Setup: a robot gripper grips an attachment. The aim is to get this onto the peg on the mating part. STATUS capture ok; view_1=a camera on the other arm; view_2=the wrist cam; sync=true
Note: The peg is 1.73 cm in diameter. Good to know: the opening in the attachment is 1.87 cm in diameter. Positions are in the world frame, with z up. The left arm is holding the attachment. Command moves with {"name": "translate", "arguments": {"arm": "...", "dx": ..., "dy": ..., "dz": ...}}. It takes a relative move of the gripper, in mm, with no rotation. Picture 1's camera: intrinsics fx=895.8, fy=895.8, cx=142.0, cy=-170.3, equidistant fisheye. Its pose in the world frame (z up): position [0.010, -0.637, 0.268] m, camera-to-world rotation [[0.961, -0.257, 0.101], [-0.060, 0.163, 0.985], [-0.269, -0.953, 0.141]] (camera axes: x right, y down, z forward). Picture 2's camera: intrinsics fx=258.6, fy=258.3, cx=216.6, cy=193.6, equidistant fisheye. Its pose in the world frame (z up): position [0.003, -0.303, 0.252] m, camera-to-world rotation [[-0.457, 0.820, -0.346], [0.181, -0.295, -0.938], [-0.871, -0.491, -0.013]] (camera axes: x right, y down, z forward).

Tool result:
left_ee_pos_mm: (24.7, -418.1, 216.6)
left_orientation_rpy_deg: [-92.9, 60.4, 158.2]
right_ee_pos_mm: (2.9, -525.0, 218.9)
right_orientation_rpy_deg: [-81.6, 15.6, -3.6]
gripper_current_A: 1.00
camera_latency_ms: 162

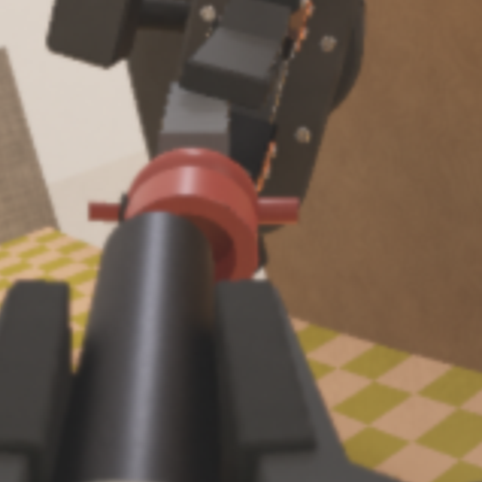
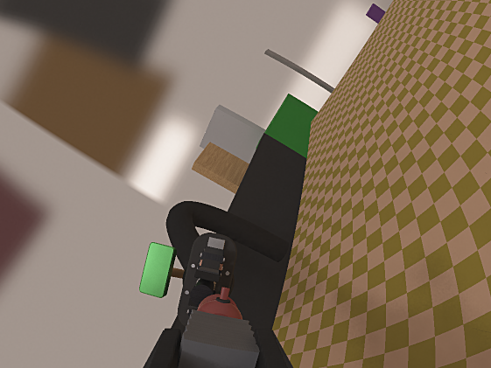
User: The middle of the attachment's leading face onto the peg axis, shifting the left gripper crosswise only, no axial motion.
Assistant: {"name": "translate", "arguments": {"arm": "left", "dx": -1.0, "dy": -1.7, "dz": 14.1}}

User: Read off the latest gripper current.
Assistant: 1.00 A
